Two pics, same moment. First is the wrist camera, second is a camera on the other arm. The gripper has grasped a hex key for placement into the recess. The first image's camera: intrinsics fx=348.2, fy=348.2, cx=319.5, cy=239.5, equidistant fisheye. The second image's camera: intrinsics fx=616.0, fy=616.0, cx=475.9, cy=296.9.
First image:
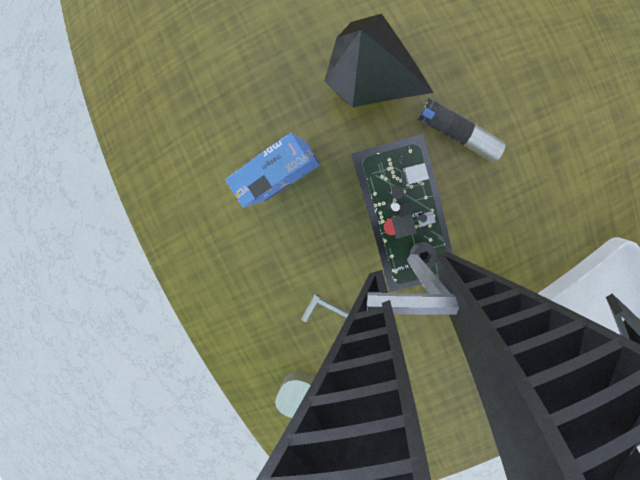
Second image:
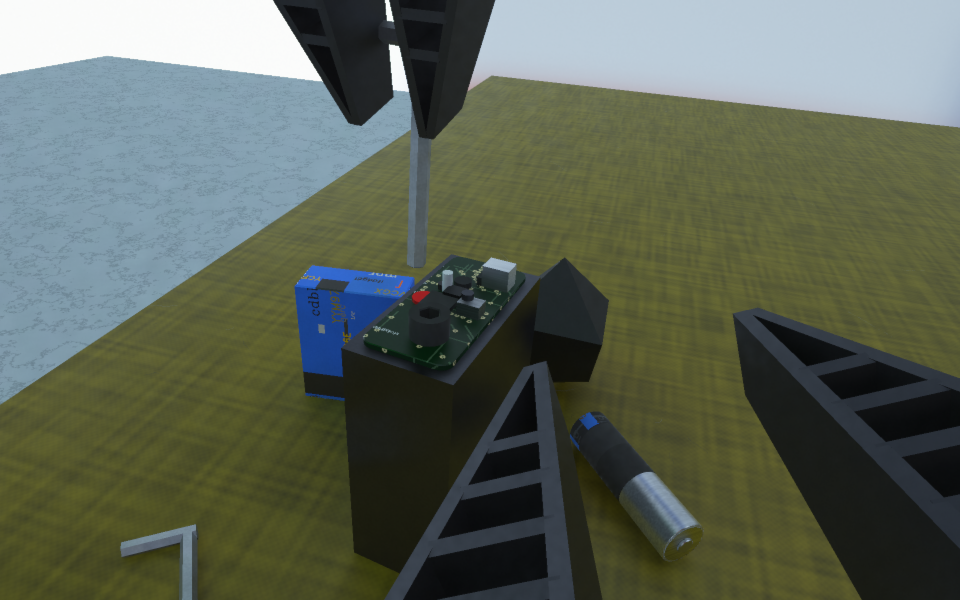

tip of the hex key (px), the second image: [416, 264]
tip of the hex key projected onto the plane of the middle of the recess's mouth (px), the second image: [416, 300]

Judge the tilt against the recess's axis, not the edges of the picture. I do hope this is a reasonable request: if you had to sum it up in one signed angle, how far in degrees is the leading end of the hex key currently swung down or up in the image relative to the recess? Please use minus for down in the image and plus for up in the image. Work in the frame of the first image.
-2.5°
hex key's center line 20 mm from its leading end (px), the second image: [418, 198]

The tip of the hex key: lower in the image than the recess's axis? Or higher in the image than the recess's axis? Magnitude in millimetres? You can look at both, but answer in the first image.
2.0 mm higher

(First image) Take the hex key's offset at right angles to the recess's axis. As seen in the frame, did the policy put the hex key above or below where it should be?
Above
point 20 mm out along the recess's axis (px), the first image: [434, 269]
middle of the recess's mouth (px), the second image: [429, 312]
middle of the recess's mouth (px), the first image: [425, 257]
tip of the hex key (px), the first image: [413, 259]
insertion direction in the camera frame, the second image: [-0.06, 0.87, 0.50]
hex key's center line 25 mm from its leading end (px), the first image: [423, 273]
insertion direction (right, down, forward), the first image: [0.10, -0.18, 0.98]

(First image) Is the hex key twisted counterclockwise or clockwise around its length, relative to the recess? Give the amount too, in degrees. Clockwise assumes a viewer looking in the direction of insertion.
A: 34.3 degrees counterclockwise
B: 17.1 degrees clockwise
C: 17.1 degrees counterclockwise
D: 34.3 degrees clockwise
B

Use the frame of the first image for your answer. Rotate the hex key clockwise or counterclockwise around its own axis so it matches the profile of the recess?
counterclockwise
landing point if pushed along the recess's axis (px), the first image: [409, 253]
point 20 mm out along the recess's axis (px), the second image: [431, 249]
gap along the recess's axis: 11.9 mm
